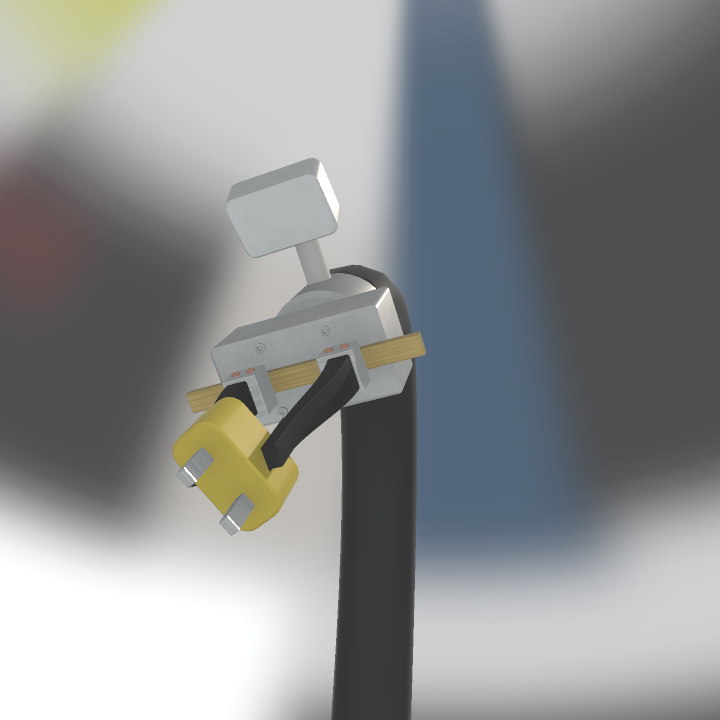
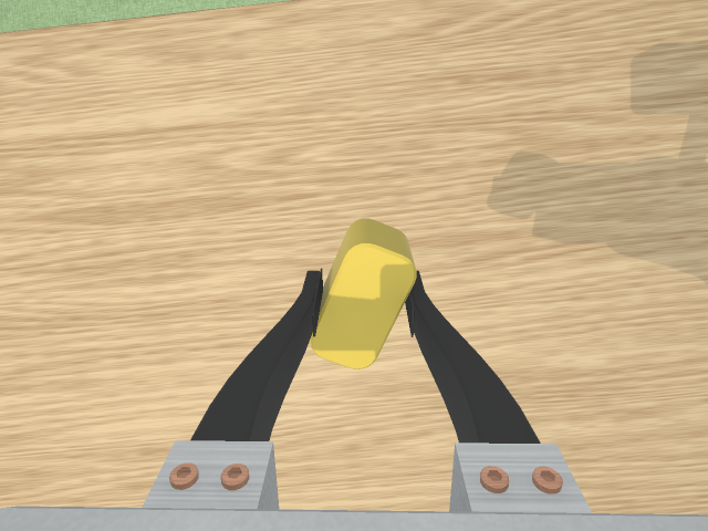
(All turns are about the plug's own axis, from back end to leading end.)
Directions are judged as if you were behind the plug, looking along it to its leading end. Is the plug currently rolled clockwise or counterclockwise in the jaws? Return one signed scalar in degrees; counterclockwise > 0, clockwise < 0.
-22.7
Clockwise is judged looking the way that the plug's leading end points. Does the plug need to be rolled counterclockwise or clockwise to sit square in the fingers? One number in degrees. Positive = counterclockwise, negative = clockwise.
22.7
